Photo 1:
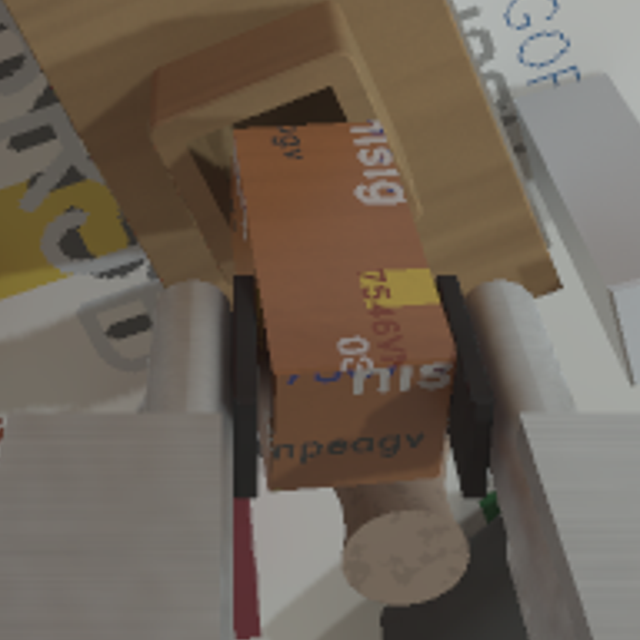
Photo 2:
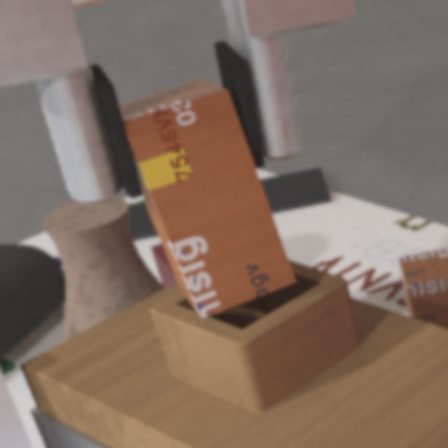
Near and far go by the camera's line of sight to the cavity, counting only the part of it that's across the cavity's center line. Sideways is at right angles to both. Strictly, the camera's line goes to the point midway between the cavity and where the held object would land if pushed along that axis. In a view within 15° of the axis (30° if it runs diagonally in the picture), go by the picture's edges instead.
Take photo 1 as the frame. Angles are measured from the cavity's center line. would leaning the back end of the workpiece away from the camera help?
no

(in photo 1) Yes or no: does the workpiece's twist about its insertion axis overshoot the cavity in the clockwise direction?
Yes

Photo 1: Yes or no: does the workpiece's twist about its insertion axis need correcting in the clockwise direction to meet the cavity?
No

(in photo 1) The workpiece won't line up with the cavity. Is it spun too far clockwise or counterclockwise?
It's spun 24° too far clockwise.

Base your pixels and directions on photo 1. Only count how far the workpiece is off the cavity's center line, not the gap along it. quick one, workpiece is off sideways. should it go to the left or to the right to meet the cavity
to the left

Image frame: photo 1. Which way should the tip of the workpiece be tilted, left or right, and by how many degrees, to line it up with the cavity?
Right, 3 degrees

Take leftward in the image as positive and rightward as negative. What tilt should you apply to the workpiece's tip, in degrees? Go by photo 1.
-3°

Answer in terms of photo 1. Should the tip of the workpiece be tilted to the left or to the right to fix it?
The tip should be tilted to the right.
